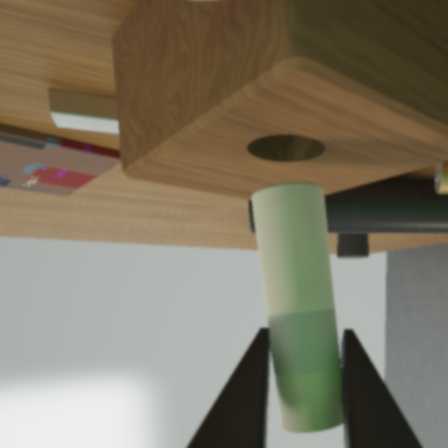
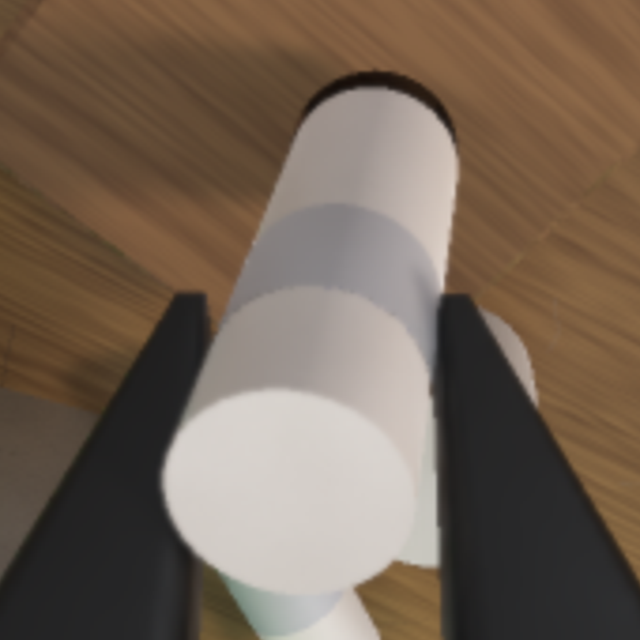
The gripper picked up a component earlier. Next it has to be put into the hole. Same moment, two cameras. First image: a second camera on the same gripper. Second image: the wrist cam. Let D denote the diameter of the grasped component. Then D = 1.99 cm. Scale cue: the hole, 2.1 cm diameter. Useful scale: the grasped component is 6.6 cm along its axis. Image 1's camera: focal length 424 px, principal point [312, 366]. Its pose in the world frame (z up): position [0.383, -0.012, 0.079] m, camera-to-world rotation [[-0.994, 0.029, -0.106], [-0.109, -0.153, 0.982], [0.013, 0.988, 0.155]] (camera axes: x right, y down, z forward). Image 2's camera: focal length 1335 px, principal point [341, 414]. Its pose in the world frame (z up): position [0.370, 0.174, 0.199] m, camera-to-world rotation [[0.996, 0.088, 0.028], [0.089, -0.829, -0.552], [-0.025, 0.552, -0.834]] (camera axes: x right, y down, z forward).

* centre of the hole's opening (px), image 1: [286, 149]
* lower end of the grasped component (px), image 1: [287, 190]
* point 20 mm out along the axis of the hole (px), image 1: [287, 227]
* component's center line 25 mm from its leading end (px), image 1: [297, 282]
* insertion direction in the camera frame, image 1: [-0.01, -0.99, -0.16]
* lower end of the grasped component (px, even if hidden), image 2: [374, 165]
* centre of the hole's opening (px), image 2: [374, 151]
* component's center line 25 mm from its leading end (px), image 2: [350, 259]
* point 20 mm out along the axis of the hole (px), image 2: [373, 219]
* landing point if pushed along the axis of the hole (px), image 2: [375, 134]
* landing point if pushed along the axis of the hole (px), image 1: [286, 152]
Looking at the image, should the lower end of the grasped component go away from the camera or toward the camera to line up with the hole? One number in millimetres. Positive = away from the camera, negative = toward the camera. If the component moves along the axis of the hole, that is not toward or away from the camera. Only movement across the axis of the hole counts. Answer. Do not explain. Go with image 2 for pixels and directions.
+2.2
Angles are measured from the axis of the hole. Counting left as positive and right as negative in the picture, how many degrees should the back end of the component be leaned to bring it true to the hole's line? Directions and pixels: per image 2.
-5.6°
